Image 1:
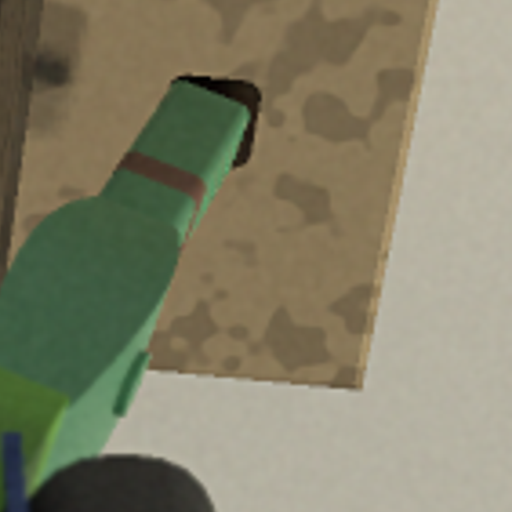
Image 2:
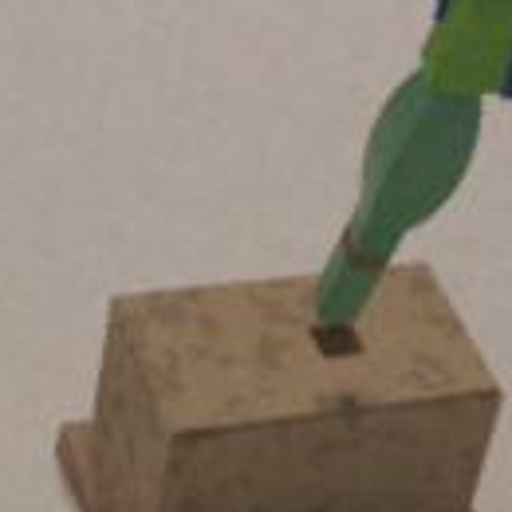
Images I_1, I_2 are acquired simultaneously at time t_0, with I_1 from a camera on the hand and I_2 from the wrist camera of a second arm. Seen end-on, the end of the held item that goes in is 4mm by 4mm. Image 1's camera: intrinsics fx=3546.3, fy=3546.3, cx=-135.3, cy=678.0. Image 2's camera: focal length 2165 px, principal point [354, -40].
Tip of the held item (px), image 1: [200, 128]
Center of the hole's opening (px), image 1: [210, 121]
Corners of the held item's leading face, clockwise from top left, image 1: [174, 75], [253, 106], [225, 181], [147, 150]
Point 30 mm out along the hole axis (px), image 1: [269, 389]
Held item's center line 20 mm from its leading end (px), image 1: [99, 289]
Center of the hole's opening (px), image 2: [336, 339]
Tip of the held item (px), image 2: [334, 305]
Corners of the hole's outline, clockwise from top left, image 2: [306, 326], [350, 321], [367, 353], [322, 359]
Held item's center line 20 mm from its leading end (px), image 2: [398, 185]
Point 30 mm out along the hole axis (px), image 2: [396, 89]
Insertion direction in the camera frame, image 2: [-0.18, 0.84, 0.52]
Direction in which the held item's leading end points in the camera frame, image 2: [-0.29, 0.64, 0.71]
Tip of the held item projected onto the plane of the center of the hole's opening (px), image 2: [323, 350]
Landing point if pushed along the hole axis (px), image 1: [190, 84]
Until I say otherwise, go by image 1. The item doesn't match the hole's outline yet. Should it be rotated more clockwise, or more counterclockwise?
It should be rotated more counterclockwise.
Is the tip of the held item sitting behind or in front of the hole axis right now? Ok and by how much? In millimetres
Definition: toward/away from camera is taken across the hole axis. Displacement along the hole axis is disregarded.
2 mm in front
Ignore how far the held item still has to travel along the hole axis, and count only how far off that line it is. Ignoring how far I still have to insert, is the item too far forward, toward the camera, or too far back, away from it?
It's too far forward.
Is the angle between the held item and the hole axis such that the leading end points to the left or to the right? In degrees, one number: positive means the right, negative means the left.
+16
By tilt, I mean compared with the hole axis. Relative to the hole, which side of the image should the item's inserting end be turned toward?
Left
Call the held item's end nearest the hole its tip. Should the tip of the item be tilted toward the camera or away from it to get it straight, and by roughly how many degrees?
Toward the camera, 5°
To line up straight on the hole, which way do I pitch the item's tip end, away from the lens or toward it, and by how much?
Toward the lens, 5°
